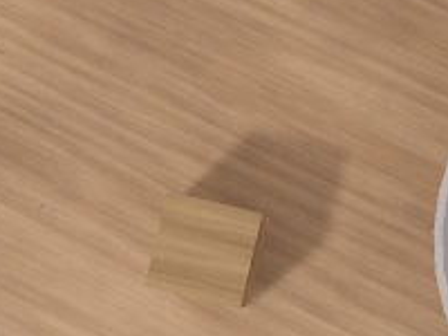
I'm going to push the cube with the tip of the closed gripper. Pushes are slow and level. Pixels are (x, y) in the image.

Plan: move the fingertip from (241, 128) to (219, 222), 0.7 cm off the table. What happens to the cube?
It slides along with almost no turn.
